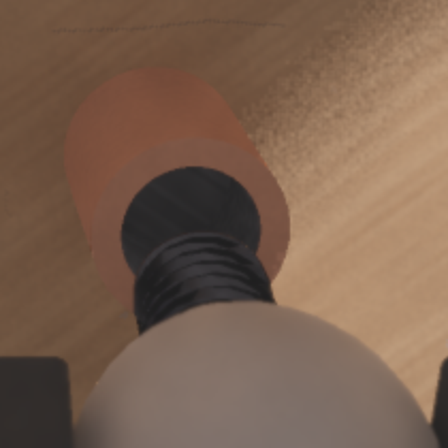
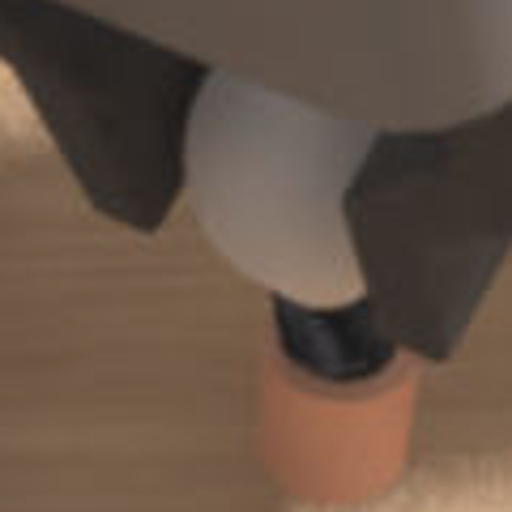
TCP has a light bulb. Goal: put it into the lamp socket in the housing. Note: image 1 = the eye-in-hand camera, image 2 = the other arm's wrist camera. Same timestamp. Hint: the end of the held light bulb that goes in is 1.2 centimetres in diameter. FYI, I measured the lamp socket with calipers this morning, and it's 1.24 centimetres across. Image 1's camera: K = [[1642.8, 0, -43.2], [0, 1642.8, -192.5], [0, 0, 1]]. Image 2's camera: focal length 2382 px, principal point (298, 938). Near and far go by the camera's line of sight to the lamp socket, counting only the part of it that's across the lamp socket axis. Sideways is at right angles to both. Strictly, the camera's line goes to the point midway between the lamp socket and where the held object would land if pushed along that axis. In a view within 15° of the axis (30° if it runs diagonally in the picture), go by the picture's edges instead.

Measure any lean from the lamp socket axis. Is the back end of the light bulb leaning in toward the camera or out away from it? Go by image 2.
toward
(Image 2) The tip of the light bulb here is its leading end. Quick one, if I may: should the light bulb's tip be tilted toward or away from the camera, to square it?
Toward
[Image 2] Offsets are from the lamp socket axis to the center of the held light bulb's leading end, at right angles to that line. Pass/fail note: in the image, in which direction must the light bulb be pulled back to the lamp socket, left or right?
Right
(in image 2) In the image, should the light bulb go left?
No
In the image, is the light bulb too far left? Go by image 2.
Yes
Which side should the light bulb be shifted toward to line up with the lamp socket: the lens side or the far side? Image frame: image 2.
the far side
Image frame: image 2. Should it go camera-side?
No.
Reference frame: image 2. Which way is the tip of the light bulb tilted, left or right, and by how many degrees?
Right, 6 degrees
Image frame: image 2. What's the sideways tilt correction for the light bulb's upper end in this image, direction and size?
Right, 6°
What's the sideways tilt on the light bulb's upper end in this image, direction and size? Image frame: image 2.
Left, 6°
